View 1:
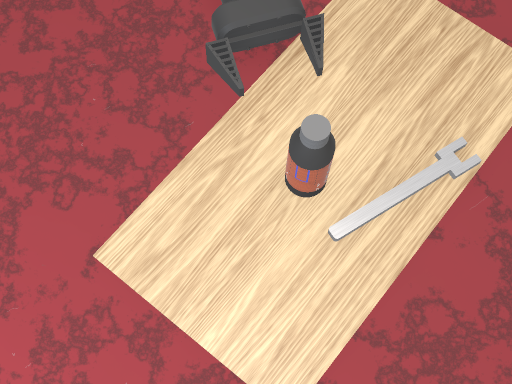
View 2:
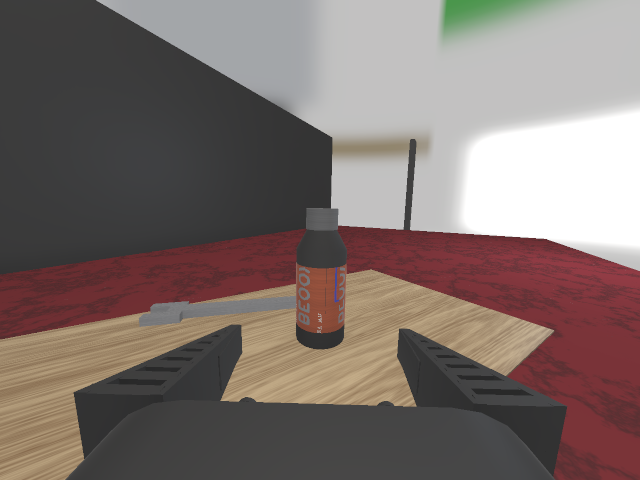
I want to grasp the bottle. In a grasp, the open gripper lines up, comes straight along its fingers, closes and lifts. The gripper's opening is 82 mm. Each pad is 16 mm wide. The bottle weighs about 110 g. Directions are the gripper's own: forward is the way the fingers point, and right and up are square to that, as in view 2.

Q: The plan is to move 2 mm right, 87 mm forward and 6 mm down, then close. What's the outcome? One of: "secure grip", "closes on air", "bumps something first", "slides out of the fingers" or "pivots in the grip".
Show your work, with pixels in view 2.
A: Open fingertips: (278, 290) and (369, 292)
Their height above the table: 45 mm
Way in: clear.
The fingers overlap it by 18 mm from their tips.
Width at the pads: 43 mm
Once gripped, the pads press on it about 15° from head-on.
Weight: about 110 g
Center of mass: (321, 282)
The pads can hold that.
Answer: secure grip

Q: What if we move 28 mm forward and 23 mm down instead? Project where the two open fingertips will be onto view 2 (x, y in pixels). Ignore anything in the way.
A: (257, 347) and (382, 350)

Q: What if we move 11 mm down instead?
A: (242, 357) and (396, 361)
